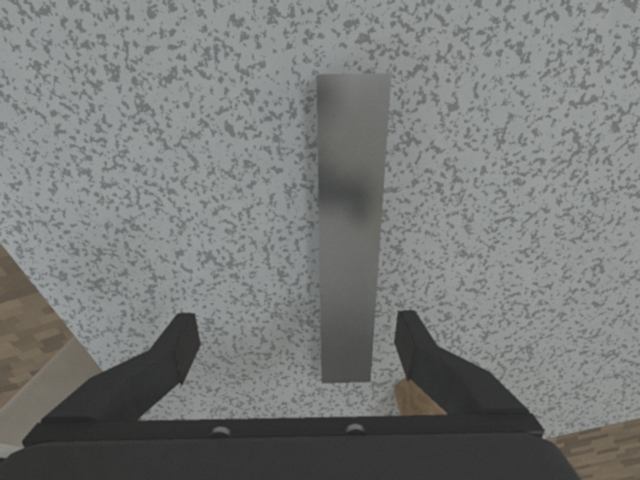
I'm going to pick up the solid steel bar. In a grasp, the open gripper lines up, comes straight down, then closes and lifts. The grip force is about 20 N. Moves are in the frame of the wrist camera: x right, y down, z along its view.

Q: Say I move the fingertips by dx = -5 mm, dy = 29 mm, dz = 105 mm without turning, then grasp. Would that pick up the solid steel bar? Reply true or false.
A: false

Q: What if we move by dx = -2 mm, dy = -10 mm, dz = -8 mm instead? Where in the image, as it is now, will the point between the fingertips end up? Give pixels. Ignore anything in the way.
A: [290, 307]

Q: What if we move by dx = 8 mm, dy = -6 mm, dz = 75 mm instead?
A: [318, 286]
